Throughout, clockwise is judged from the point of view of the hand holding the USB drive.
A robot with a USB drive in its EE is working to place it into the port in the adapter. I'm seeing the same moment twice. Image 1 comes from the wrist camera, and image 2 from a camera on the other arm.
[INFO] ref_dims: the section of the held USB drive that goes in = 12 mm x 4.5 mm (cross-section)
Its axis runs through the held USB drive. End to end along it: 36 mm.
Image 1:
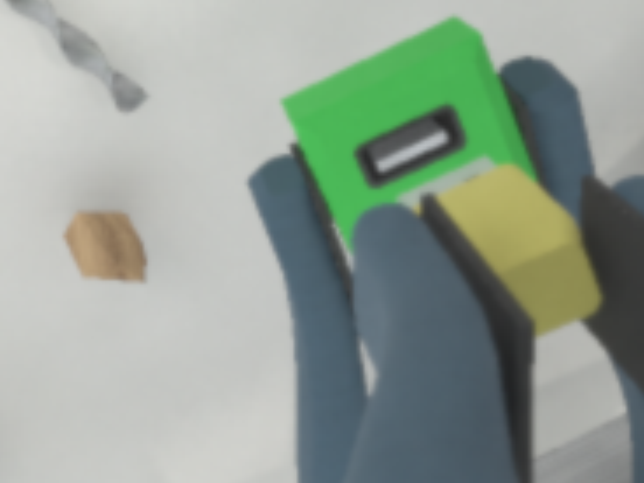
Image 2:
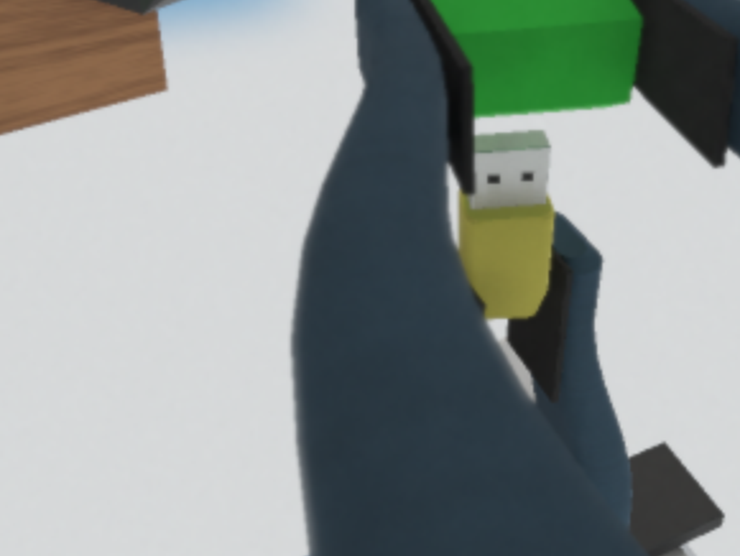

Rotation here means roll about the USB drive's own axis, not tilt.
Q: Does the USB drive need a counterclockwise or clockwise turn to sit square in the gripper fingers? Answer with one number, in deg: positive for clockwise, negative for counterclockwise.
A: 20
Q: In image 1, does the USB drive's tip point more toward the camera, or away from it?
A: away
